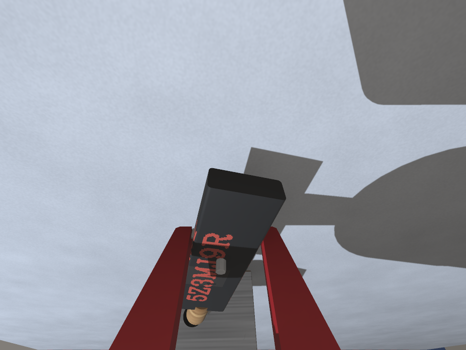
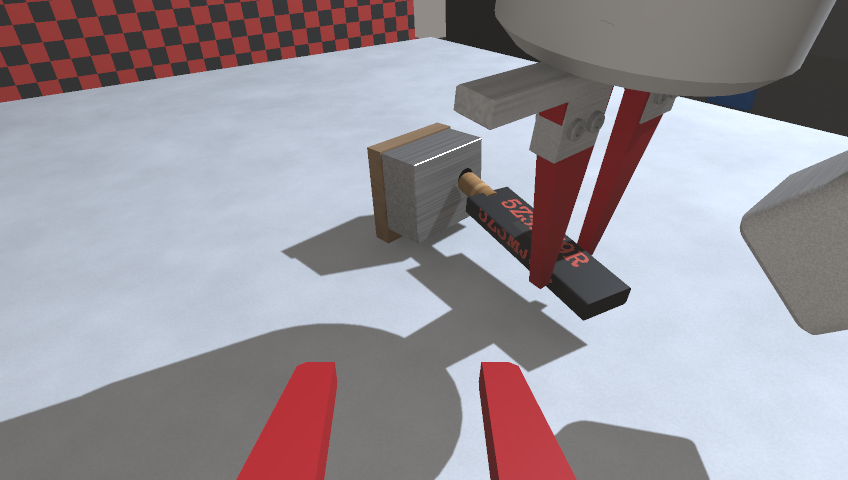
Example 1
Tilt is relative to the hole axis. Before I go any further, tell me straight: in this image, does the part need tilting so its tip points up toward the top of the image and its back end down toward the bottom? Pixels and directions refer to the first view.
Yes

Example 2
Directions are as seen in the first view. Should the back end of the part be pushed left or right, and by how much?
Left, 16°

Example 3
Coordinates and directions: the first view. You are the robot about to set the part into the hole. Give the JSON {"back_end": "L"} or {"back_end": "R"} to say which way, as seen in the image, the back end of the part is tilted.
{"back_end": "R"}

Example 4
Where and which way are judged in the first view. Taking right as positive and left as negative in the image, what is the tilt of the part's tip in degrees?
-16°

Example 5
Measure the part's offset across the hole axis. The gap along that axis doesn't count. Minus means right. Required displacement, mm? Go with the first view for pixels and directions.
1.6 mm
